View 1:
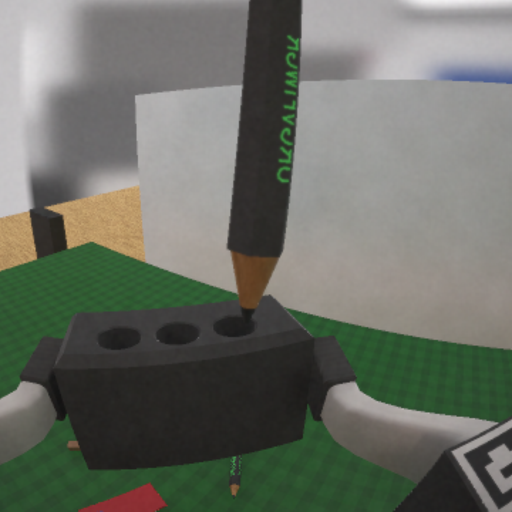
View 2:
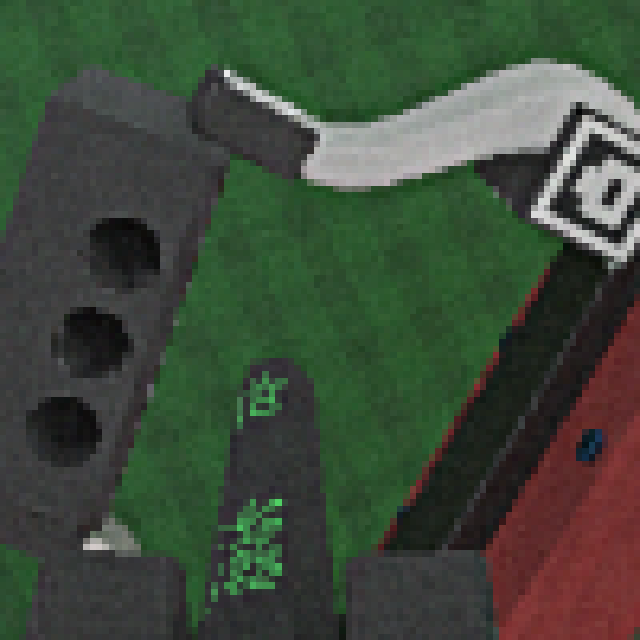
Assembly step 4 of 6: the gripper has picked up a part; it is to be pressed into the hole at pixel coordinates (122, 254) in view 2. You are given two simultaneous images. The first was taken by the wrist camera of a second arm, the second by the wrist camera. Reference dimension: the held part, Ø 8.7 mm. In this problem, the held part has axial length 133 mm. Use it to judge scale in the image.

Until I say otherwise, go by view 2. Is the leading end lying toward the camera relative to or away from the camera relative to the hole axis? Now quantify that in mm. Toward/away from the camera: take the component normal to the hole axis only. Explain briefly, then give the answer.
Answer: View 2: leading end at (276, 373), hole at (122, 254)
View 1: leading end at (246, 322), hole at (234, 325)
Let g be the gap along the axis, d the offset away from view 2's camera, and s the offset to the right in view 2
s ≈ 22.4 mm
In view 2 it looks 3.1 mm out along the axis: 0.27 g + 0.94 d - 0.2 s = 3.1
In view 1 it looks 0.4 mm out along the axis: 0.87 g - 0.13 d - 0.47 s = 0.4
Solving: g = 13.2 mm, d = 4.3 mm
=> Away, 4.3 mm

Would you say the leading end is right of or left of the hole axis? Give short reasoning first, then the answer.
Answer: Leading end at (276, 373), hole at (122, 254)
Gap along the axis ≈ 13.3 mm
Pushed straight in, it lands at (280, 341)
Its miss has a component of 177.7 px right
Scale that way ≈ 7.92 px/mm
Offset = 177.7 / 7.92 = 22.4 mm
=> Right

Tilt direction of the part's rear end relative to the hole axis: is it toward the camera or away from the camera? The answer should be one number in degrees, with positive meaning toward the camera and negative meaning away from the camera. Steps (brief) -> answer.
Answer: If it were straight, the part would be seen about 18° from end-on
It's seen about 10° from end-on
Its rear end leans 18 - 10 = 8° toward the camera, so its leading end points away from the camera
=> 8
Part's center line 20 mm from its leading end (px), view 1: (262, 191)
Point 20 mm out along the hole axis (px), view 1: (232, 241)
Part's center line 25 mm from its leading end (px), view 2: (274, 415)
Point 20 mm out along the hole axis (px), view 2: (98, 294)
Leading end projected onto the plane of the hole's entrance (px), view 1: (246, 388)
